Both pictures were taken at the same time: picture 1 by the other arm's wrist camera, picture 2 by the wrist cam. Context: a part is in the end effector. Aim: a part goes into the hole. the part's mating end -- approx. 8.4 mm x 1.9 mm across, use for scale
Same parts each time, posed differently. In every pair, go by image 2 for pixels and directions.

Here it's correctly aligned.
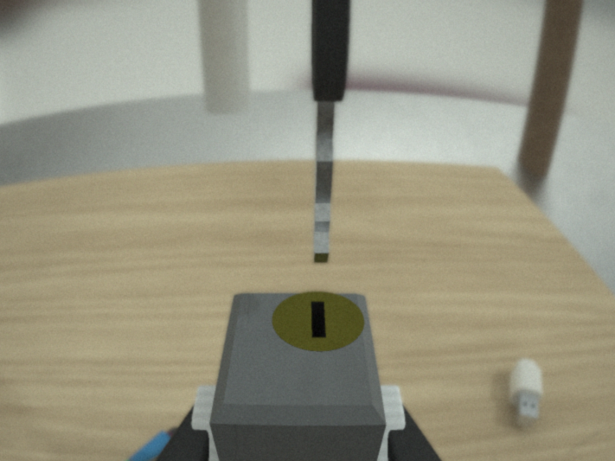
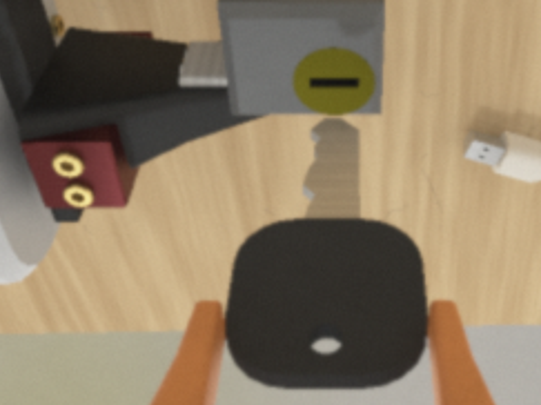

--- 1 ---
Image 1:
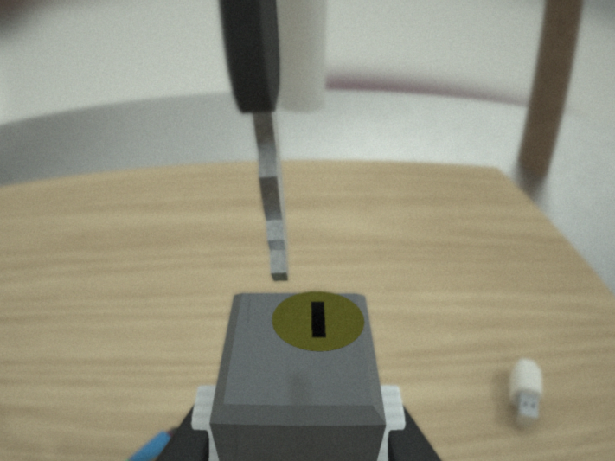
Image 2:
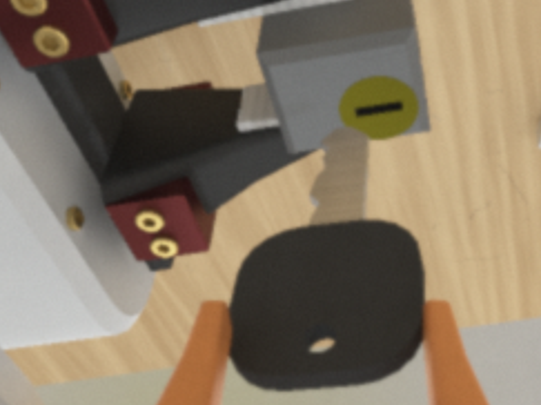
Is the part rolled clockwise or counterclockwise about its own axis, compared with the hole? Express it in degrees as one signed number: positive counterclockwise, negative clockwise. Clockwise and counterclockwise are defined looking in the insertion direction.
0
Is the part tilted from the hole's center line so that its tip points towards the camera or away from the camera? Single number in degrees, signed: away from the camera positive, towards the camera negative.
+3
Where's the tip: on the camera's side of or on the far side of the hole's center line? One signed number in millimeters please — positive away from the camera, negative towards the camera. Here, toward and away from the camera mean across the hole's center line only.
-4.3
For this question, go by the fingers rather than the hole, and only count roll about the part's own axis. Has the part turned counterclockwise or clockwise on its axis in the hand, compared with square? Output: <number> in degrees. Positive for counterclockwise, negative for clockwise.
+12

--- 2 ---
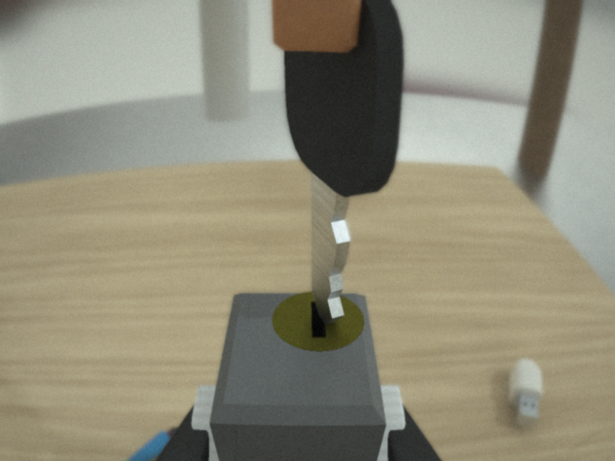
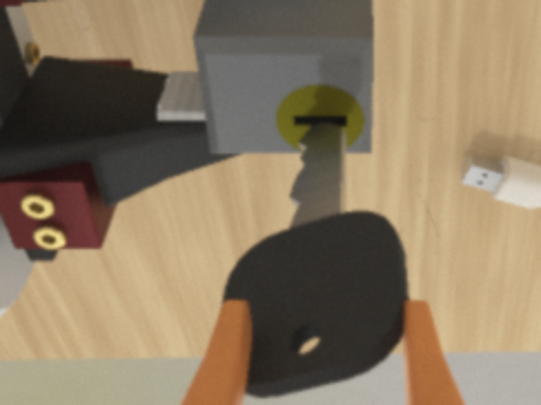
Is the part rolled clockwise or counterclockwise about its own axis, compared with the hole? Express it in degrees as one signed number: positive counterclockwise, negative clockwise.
+22
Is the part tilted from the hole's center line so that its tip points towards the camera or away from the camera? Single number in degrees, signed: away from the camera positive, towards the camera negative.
+1
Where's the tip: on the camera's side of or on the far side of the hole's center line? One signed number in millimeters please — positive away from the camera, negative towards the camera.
+1.5
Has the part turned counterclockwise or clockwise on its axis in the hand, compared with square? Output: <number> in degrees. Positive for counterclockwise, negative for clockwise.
+22

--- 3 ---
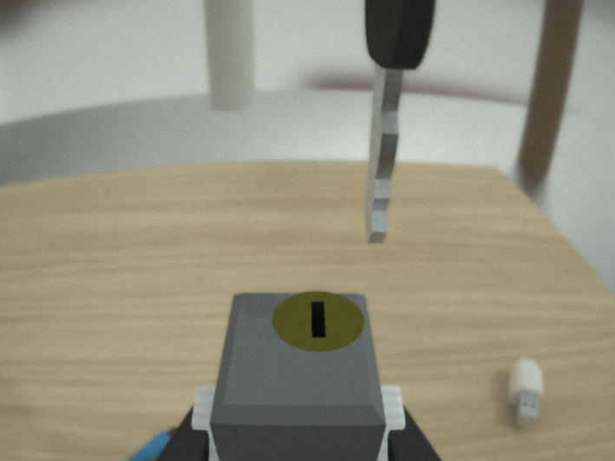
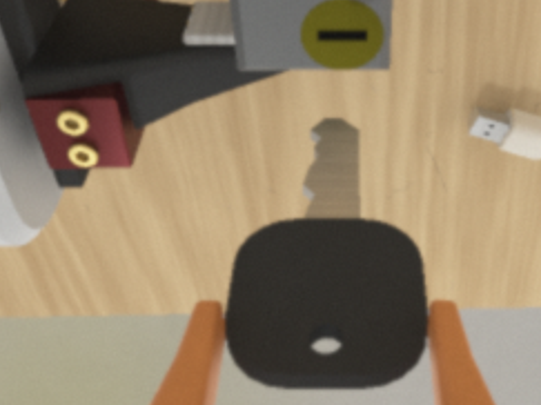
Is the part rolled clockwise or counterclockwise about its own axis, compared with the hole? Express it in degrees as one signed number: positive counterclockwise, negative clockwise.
0
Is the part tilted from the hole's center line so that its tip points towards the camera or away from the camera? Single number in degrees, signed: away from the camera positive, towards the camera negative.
0
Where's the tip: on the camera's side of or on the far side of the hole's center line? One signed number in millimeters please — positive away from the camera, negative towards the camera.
+7.0
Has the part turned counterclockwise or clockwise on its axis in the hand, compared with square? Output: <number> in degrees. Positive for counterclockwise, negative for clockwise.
0

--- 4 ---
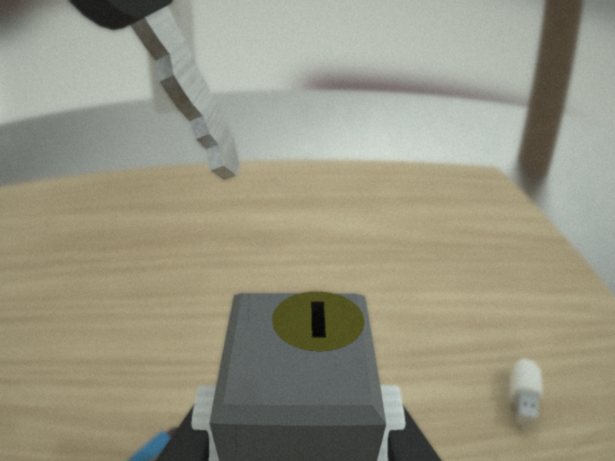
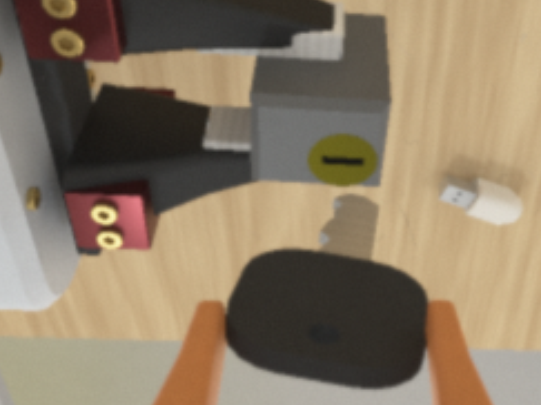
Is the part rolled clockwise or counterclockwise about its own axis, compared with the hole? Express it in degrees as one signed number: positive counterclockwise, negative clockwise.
-3
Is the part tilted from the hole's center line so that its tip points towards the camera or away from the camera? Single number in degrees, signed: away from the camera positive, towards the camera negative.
+21
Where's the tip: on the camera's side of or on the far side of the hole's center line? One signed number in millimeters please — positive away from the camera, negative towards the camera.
-11.6
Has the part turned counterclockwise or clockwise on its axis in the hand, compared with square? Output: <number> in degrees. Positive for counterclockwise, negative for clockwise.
-9
